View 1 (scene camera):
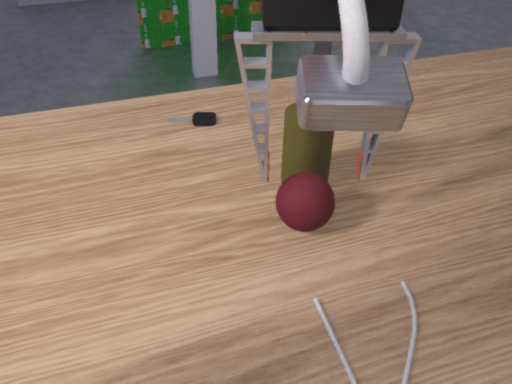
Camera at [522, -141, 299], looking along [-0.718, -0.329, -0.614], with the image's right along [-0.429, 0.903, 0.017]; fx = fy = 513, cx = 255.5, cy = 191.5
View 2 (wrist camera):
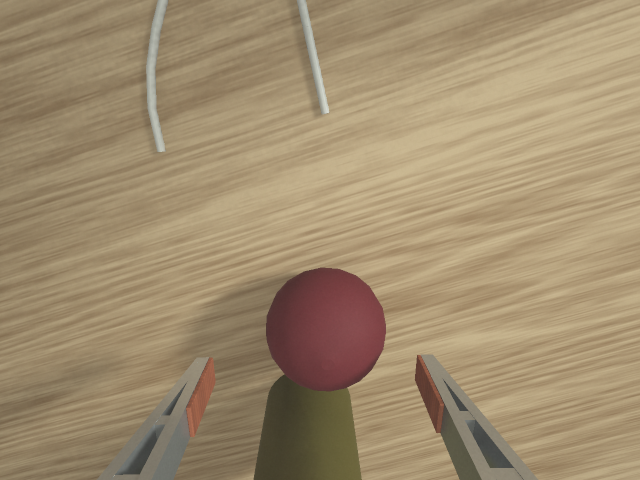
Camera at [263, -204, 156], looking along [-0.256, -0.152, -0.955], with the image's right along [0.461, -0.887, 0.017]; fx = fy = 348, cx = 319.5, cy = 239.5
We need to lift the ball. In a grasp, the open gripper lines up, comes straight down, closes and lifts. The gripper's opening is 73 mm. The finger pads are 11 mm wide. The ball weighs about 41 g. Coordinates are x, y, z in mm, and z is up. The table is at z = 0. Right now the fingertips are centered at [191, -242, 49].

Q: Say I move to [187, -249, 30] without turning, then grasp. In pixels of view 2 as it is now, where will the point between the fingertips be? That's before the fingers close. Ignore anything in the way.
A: [326, 350]

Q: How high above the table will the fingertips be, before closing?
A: 30 mm

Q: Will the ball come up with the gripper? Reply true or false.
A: true

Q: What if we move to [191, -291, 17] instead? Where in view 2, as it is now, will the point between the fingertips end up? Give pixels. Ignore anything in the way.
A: [406, 363]

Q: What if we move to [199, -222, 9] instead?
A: [285, 281]
